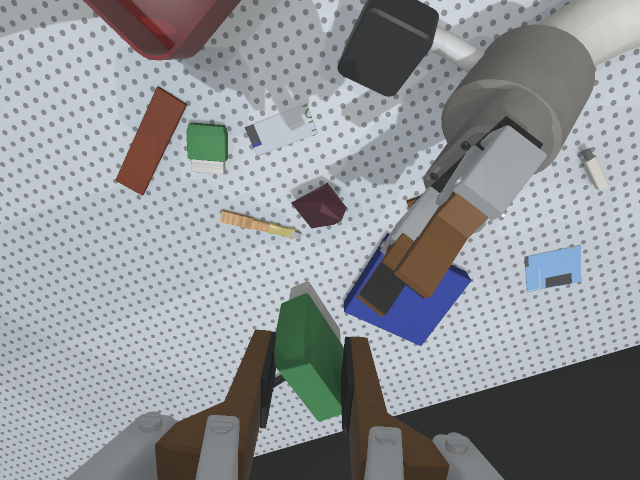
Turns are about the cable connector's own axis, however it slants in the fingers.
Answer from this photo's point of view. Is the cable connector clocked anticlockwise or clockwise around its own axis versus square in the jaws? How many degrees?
Anticlockwise, 32°
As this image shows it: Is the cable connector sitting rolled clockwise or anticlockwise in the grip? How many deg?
Anticlockwise, 32°
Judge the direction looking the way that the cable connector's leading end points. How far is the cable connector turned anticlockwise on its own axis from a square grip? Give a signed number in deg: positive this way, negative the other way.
32
